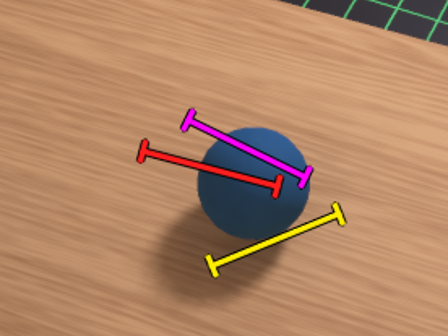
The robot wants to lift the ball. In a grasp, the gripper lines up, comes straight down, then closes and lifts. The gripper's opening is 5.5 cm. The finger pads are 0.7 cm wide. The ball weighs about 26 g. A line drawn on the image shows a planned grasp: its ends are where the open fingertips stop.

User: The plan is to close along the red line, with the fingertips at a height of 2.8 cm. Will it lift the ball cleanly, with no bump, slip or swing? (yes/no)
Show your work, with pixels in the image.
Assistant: Open fingertips: [142, 151] and [277, 186]
Way in: a finger hits the ball at [281, 159].
Answer: no
